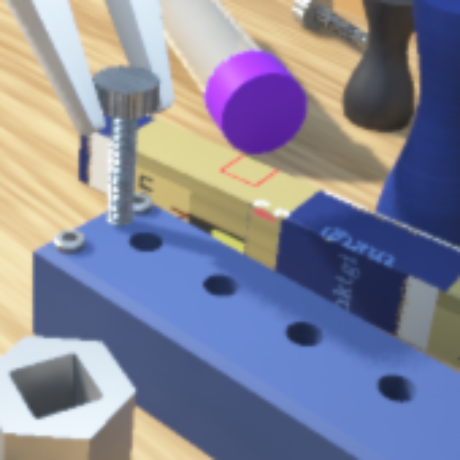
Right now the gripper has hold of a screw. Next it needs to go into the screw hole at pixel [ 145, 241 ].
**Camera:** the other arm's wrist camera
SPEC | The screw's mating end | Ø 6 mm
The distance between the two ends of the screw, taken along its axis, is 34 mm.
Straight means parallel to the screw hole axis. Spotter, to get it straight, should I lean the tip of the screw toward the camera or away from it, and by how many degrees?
Away from the camera, 3°
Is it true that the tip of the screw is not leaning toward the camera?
No
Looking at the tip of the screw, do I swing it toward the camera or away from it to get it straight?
Away
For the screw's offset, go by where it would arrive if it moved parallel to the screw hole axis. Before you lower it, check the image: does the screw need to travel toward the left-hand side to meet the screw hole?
No
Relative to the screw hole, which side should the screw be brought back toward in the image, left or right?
Right
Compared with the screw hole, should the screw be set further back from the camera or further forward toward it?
Further forward
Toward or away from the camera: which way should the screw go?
Toward the camera
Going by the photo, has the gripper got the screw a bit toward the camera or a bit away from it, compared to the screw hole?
A bit away from the camera, 6.3 mm.
